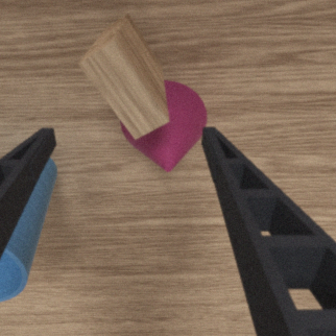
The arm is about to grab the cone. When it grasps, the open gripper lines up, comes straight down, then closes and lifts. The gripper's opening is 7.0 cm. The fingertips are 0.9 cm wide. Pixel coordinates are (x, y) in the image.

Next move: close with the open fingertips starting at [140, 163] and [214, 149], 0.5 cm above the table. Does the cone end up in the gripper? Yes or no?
No
